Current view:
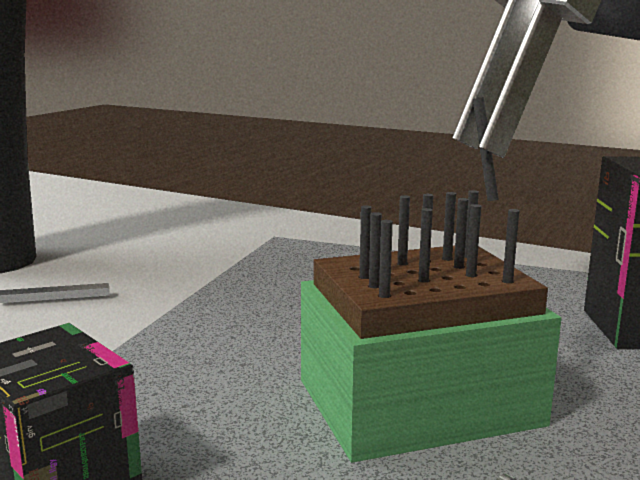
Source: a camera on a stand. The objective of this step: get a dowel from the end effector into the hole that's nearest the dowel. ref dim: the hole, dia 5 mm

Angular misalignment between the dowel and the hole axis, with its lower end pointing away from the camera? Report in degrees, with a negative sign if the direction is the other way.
-10
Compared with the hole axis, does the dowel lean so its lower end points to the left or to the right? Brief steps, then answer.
Lower end at x=493, y=200
30 mm back along its center line: x=482, y=127
If it were straight, that would be at x=498, y=127
The difference has a component of 16.3 px to the left
At about 2.53 px/mm, that's 16.3 / 2.53 = 6.4 mm
Its top leans asin(6.4 / 30) = 12° that way, so its lower end points to the right
Final answer: right
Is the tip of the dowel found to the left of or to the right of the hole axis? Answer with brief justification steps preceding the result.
Lower end at x=493, y=200, hole at x=484, y=283
Gap along the axis ≈ 36.4 mm
Pushed straight in, it lands at x=486, y=283
Its miss has a component of 2.5 px to the right
Scale that way ≈ 2.41 px/mm
Offset = 2.5 / 2.41 = 1.0 mm
Final answer: right
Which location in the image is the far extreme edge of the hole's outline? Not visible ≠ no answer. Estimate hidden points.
x=484, y=281
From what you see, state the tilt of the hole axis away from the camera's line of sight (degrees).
70°
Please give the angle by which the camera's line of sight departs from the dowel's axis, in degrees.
86°
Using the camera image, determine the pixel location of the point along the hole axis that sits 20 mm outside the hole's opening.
x=487, y=239
